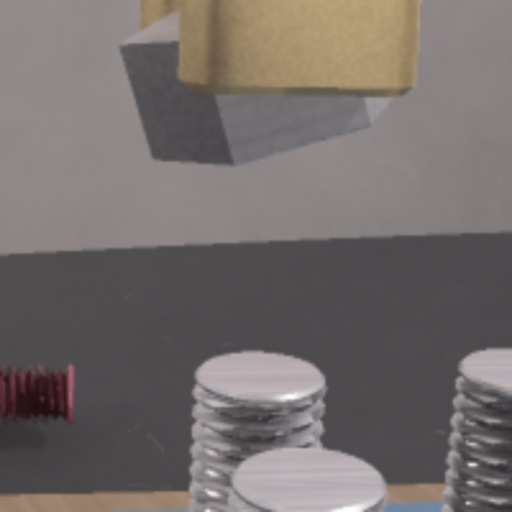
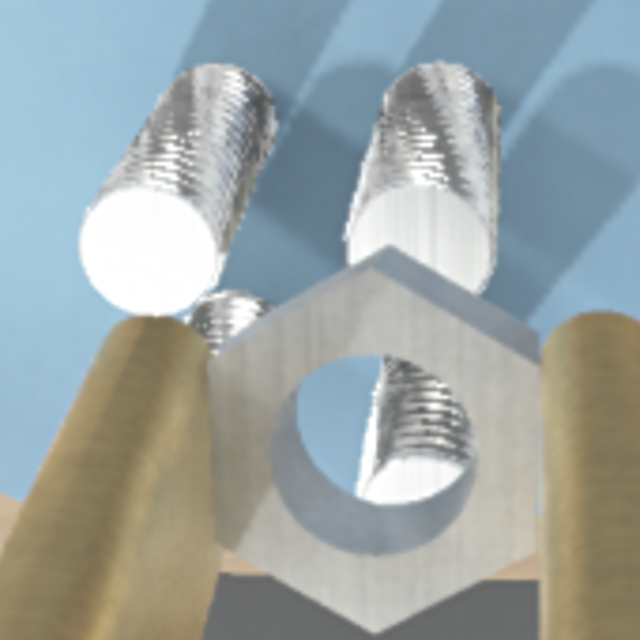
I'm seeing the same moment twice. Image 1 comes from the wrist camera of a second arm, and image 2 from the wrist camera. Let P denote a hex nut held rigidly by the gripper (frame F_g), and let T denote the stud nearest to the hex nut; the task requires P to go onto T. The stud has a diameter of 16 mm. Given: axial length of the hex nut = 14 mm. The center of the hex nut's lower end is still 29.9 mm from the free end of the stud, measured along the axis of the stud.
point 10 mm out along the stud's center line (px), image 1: (264, 292)
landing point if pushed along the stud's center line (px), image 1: (268, 374)
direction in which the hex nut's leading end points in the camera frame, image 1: [0.28, 0.89, 0.36]
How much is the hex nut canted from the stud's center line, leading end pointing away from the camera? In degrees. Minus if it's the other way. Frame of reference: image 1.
4
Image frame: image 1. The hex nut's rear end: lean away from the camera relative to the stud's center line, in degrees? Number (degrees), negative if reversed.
-4
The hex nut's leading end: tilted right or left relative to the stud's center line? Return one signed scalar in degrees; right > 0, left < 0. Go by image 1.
17
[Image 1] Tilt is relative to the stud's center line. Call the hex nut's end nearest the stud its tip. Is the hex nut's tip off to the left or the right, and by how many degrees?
The right, 17°
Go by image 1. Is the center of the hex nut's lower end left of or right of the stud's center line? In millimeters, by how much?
right, 1.0 mm
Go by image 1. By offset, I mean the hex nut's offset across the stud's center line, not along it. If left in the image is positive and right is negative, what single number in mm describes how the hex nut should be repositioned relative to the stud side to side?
+1.0 mm
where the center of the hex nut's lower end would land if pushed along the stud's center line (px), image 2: (414, 261)
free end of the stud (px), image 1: (260, 373)
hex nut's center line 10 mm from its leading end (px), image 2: (377, 444)
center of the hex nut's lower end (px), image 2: (389, 413)
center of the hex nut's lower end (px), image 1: (280, 123)
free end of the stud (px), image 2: (418, 254)
